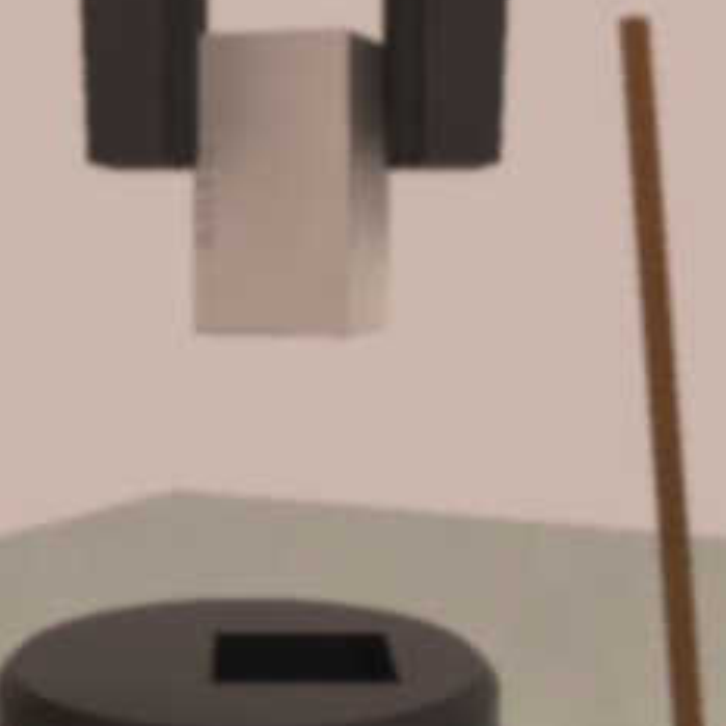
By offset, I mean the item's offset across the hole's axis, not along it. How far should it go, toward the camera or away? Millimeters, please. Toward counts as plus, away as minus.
+1.5 mm

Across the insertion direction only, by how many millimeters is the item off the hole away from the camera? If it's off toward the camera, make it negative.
+1.5 mm

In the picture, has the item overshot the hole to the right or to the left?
It has overshot to the left.
